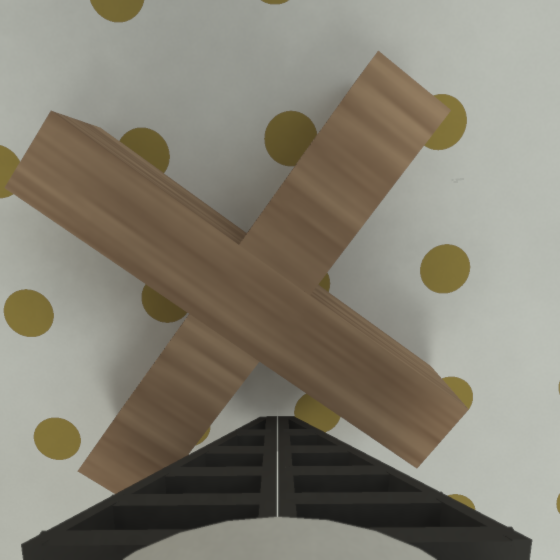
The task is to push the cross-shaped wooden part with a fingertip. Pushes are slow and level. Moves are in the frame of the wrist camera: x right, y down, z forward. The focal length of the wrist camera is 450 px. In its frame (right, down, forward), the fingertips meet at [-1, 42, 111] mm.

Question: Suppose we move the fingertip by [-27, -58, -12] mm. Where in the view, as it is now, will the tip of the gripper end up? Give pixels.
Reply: [153, 204]

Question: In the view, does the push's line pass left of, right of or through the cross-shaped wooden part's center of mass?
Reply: Left of it

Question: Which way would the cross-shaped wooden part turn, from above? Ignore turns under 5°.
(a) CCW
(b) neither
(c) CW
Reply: c
